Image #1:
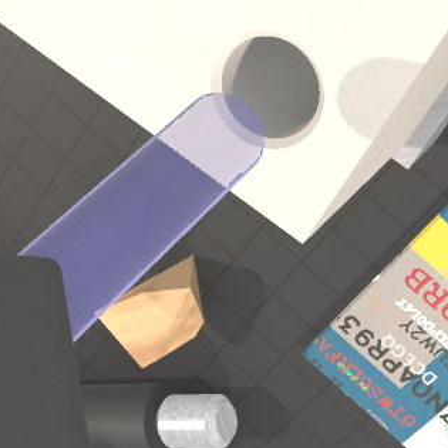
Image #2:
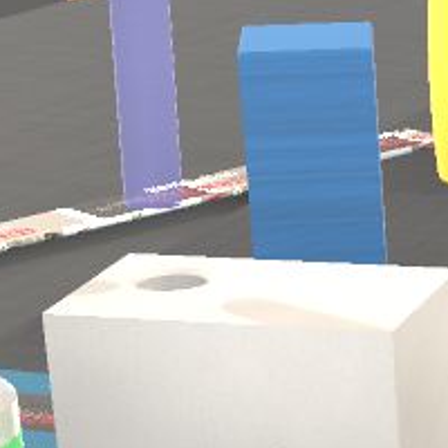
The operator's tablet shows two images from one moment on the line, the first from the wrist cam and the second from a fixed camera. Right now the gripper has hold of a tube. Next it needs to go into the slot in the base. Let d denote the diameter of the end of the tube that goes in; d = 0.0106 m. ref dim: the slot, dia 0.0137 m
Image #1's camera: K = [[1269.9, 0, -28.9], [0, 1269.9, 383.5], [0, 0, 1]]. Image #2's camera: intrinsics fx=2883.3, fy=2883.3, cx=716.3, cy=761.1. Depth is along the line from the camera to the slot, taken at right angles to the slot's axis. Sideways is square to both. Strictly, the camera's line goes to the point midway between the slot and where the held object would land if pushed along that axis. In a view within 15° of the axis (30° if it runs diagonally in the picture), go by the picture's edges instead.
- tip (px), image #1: (227, 130)
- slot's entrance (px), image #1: (265, 91)
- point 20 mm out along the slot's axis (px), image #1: (189, 149)
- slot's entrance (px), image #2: (171, 279)
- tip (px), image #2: (154, 205)
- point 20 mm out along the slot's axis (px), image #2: (161, 172)
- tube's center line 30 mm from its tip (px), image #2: (142, 38)
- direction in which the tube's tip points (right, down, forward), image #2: [0.01, 0.95, 0.32]
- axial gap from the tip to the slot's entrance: 14.1 mm
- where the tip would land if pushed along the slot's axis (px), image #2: (161, 280)
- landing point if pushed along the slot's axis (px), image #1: (280, 89)
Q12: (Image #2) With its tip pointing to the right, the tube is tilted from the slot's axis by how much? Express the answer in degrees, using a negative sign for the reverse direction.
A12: -1
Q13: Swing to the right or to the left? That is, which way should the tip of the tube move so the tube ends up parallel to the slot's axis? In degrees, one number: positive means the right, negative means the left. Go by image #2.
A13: 1
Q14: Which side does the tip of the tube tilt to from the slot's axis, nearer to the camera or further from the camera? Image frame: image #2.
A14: nearer
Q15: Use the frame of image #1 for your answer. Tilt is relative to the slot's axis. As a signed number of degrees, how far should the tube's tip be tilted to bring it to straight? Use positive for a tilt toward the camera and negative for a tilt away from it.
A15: -6°
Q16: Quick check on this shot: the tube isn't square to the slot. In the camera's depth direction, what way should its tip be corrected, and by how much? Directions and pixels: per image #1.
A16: Away from the camera, 6°
